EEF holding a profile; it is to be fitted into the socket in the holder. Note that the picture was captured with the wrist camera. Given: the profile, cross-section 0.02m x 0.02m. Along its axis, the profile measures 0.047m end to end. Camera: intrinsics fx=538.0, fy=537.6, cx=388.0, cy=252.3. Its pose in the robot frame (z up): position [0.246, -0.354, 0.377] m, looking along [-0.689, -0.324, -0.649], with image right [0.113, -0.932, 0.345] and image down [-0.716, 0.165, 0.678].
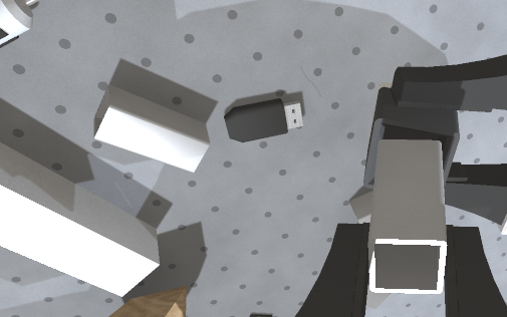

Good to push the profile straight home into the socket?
No. Roll the profile 11° clockwise, as seen from its tail end. Then slide it straight in.
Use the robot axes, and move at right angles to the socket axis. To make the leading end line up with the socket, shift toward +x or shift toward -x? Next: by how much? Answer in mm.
0 mm
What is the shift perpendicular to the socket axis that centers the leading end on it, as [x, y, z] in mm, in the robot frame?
[0.1, -0.1, 0.0]
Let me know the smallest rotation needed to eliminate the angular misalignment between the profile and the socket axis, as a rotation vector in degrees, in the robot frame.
[0, 0, 0]
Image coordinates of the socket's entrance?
[409, 161]
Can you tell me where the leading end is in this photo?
[409, 166]
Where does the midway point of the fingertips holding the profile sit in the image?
[407, 236]
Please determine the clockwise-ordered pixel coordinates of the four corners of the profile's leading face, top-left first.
[378, 139], [441, 140], [438, 191], [379, 190]
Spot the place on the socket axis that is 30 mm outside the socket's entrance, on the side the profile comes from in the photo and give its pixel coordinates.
[407, 219]
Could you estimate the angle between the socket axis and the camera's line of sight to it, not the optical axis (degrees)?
34
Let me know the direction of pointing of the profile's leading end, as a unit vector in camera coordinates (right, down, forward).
[0.04, -0.69, 0.72]
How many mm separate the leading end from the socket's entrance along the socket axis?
3 mm
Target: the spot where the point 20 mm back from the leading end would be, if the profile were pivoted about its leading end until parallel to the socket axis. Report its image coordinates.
[408, 204]
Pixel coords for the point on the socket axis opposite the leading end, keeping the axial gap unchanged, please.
[409, 166]
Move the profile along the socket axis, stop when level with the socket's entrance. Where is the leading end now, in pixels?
[409, 161]
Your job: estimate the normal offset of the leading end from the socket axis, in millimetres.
0
